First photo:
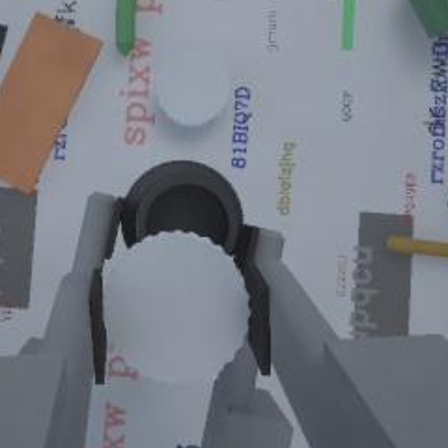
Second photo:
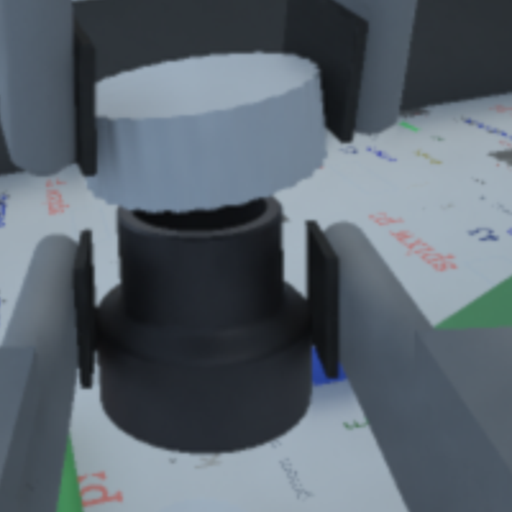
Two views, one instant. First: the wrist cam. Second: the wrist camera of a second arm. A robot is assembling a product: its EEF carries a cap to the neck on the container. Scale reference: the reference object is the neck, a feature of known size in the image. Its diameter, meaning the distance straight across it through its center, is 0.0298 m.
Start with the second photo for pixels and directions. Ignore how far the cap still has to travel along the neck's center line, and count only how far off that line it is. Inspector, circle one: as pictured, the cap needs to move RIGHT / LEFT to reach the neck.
Left

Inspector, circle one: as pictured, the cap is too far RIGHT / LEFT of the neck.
Right

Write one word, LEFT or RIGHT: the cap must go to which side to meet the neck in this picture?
LEFT

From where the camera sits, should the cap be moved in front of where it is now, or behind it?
behind

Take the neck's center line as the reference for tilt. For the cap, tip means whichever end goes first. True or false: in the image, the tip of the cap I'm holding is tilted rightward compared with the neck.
True

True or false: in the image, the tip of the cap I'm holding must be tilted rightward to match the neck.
False

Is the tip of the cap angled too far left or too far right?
Too far right
